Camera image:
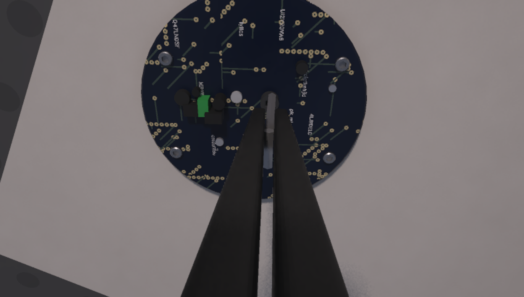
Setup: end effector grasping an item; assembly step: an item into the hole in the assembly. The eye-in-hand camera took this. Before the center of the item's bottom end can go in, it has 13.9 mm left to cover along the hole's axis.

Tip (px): (272, 96)
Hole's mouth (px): (269, 103)
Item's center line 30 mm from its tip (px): (269, 131)
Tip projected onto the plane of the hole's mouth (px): (272, 84)
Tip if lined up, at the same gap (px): (269, 117)

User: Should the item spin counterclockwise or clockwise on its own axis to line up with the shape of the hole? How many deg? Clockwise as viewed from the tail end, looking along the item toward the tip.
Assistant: Unclear from this view: somewhere between 17° clockwise and 17° counterclockwise. I'd look again from closer, or from another side.

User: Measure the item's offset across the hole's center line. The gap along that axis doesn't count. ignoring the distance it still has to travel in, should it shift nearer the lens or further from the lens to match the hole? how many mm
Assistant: further from the lens, 8.8 mm

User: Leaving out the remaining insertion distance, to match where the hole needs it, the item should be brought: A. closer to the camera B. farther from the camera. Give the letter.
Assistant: B

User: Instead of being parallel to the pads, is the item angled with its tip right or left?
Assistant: Right
